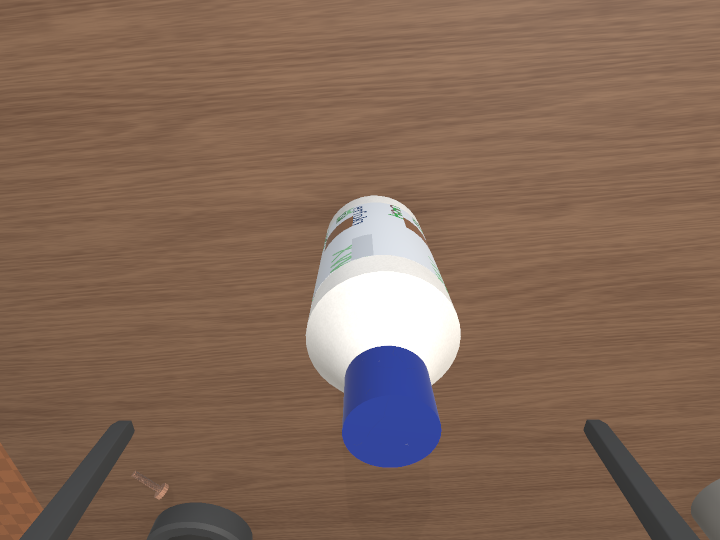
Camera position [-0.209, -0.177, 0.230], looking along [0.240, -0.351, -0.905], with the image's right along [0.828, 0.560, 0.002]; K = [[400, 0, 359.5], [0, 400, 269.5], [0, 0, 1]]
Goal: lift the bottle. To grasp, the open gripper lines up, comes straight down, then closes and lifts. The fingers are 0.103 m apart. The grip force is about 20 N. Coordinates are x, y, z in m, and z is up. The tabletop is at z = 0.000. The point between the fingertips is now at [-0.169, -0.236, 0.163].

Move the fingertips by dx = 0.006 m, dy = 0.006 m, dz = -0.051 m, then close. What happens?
It slips out as the fingers close.

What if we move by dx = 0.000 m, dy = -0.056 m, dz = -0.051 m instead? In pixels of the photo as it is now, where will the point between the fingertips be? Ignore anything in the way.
[278, 412]

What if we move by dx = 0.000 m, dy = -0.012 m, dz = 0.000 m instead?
[331, 456]

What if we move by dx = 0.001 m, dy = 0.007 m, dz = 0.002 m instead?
[378, 414]

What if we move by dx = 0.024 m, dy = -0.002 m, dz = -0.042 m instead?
[414, 363]
